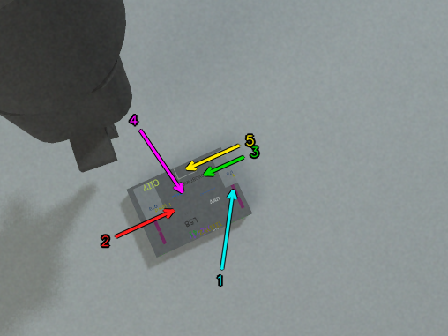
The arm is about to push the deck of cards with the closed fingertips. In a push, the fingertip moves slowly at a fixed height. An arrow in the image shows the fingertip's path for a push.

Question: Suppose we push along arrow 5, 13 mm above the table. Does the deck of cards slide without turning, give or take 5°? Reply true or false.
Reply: false
